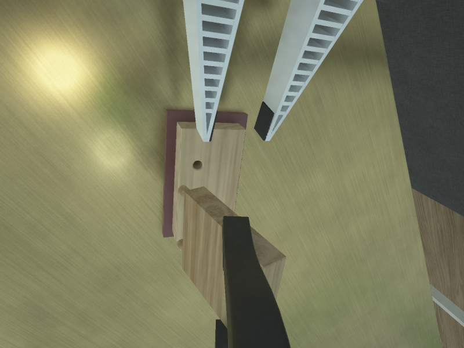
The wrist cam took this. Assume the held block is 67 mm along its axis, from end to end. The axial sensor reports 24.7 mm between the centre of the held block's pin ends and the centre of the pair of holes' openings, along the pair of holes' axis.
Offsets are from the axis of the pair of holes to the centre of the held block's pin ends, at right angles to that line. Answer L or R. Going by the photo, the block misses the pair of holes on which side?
L

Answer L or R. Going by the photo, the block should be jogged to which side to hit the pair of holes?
R

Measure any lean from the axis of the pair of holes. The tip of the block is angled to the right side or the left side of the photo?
It is angled to the left side.

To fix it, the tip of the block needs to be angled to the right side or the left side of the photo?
It needs to be angled to the right side.

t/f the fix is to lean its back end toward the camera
true

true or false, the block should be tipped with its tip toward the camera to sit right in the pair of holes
false

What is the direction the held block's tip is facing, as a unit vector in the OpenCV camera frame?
[-0.59, -0.42, 0.70]

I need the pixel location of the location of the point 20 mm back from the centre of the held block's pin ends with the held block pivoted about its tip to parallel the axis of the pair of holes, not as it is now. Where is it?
(189, 239)

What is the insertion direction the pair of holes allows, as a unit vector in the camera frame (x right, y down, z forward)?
[-0.33, -0.41, 0.85]

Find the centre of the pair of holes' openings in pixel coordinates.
(196, 190)

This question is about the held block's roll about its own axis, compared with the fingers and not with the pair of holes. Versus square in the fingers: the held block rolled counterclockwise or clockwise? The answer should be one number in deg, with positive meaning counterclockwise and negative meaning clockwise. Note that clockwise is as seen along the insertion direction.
1

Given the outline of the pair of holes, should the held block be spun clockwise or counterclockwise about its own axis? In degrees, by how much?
2 degrees clockwise

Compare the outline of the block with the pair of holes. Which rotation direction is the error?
Counterclockwise

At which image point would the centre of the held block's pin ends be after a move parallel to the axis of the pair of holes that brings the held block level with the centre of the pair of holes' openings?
(173, 194)

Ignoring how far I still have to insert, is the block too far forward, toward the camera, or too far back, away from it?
It's too far forward.

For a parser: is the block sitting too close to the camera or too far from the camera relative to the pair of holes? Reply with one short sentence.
It is too close to the camera.

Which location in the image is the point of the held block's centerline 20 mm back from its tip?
(200, 238)

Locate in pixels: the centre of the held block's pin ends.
(181, 216)
